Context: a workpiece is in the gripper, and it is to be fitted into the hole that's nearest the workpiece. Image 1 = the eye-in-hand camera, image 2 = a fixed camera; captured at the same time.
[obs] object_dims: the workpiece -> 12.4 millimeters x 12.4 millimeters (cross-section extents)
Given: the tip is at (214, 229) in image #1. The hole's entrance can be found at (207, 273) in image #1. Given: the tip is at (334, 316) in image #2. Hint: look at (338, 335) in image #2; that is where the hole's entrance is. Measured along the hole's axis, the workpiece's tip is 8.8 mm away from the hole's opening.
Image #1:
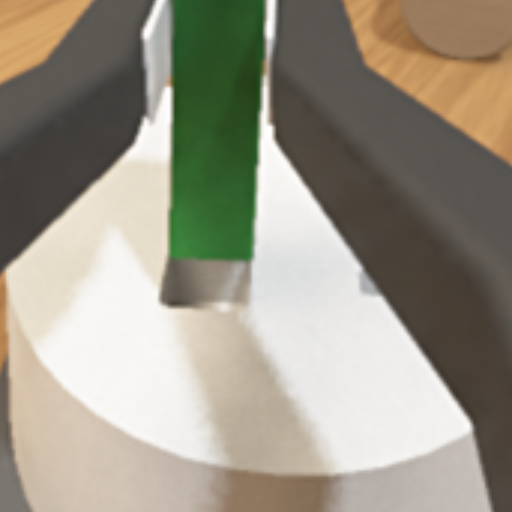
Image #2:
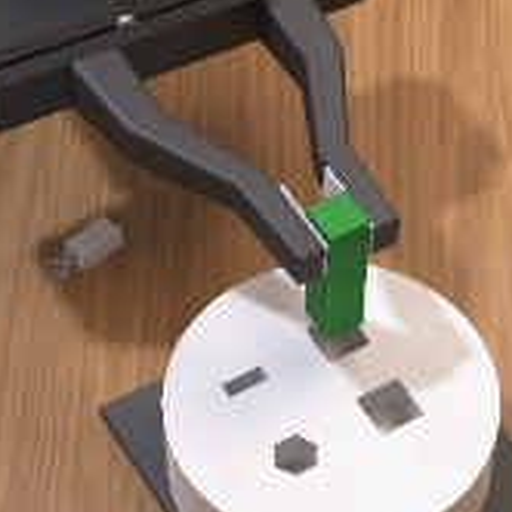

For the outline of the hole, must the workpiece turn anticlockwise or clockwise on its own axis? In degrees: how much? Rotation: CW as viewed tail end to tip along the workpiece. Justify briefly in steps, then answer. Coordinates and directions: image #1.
Across its tip, its midline runs from (172, 227) to (256, 232)
Matched to the hole, that would run from (172, 227) to (256, 232)
So it's rolled about 0°
Answer: 0°
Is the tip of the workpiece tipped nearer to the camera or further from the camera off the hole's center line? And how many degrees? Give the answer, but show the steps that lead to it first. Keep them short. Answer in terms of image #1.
If it were straight, the workpiece would be seen about 50° from end-on
It's seen about 49° from end-on
Its tail end leans 50 - 49 = 1° nearer to the camera, so its tip points further from the camera
Answer: further, 1°
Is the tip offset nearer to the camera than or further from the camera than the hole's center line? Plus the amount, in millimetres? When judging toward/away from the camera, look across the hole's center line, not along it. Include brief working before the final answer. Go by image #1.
Image #1: tip at (214, 229), hole at (207, 273)
Image #2: tip at (334, 316), hole at (338, 335)
Let g be the gap along the axis, d the offset away from image #1's camera, and s the offset to the right in image #1
s ≈ 0.7 mm
In image #1 it looks 5.8 mm out along the axis: 0.73 g + 0.68 d = 5.8
In image #2 it looks 5.3 mm out along the axis: 0.56 g - 0.66 d - 0.49 s = 5.3
Solving: g = 8.9 mm, d = -1.0 mm
Answer: nearer, 1.0 mm
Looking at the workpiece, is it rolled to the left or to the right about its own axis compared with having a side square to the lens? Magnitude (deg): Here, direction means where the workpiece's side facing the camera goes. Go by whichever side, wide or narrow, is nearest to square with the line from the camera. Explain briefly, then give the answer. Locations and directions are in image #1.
Across its tip, its midline runs from (172, 227) to (256, 232)
Square to the camera, that would run from (172, 230) to (256, 229)
So it's rolled about 4° to the left
Answer: left, 4°
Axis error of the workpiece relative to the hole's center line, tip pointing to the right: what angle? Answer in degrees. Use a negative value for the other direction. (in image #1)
1
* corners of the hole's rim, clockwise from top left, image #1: (170, 239), (253, 244), (249, 312), (155, 306)
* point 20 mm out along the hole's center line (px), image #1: (213, 160)
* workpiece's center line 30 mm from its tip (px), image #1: (221, 47)
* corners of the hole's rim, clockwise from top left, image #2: (304, 328), (346, 308), (371, 343), (329, 363)
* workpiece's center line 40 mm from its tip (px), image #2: (337, 224)
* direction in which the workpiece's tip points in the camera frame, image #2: [-0.07, 0.61, 0.79]
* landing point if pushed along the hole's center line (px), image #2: (333, 334)
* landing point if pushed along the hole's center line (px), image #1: (211, 279)
